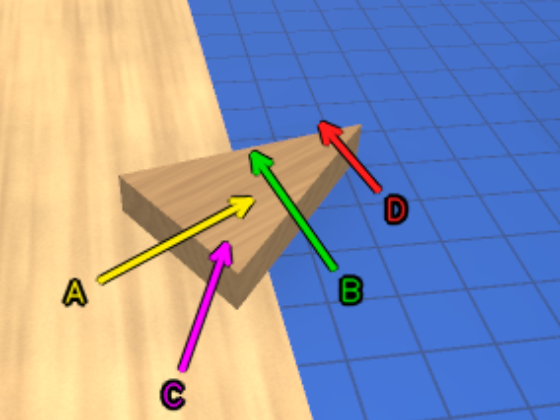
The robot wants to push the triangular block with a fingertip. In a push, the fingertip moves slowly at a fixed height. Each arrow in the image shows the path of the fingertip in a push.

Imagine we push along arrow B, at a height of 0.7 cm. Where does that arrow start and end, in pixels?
From (333, 268) to (254, 154)

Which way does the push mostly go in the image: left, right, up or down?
up

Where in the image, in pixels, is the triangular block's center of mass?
(243, 202)

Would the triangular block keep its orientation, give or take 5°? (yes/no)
no
